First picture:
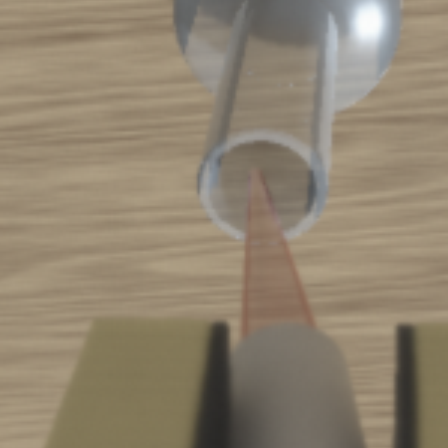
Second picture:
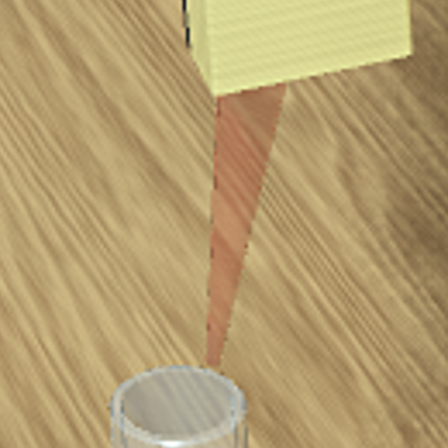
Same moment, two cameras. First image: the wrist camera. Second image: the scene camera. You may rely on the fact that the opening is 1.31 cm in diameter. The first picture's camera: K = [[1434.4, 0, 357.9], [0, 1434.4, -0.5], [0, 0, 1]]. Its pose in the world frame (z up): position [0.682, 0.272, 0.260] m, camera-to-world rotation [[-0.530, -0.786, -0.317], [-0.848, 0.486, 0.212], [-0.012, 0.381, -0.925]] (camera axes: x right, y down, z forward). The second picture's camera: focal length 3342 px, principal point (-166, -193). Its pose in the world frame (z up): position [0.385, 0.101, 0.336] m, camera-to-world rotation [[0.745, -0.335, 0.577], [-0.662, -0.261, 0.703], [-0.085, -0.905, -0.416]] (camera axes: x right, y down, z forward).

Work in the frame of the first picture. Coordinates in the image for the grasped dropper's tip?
(255, 174)

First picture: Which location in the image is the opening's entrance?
(261, 188)

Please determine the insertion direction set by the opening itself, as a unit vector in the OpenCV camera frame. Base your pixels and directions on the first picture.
[0.01, -0.38, 0.92]

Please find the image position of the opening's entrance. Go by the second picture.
(177, 402)

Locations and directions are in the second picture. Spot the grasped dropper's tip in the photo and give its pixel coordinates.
(212, 362)

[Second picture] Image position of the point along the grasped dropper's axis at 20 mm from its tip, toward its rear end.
(231, 226)

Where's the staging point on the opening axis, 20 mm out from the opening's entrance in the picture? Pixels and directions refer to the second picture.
(170, 256)

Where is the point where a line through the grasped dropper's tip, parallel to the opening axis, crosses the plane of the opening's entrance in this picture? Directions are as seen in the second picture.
(214, 395)

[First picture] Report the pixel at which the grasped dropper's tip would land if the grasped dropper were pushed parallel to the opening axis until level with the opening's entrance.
(258, 156)

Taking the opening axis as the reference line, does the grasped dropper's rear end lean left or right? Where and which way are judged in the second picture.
Right

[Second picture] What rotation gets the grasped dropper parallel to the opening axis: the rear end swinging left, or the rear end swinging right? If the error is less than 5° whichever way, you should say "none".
Left

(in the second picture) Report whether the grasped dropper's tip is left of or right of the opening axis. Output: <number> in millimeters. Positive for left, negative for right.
-4

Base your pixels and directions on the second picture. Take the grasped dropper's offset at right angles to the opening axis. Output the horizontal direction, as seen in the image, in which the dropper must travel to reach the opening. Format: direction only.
left

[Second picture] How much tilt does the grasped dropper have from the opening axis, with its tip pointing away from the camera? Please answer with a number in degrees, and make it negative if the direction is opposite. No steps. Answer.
6

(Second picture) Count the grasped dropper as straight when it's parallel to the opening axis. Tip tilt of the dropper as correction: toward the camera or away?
As correction, the tip should be tilted 6° toward the camera.

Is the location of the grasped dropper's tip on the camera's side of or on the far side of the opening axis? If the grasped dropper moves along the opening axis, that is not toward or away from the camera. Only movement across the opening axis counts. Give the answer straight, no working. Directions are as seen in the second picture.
Far side

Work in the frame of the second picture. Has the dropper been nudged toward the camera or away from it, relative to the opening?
Away from it
